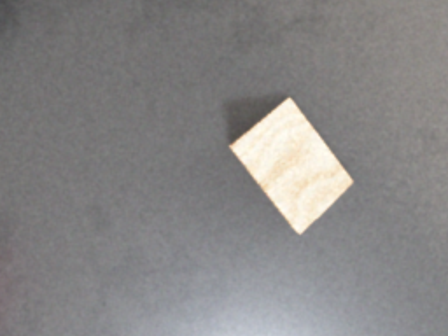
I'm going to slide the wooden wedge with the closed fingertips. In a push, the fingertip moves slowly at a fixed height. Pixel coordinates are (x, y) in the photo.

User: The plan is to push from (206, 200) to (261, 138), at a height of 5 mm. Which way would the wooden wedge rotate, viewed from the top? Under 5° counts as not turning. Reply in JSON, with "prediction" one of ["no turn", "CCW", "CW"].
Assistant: {"prediction": "CW"}
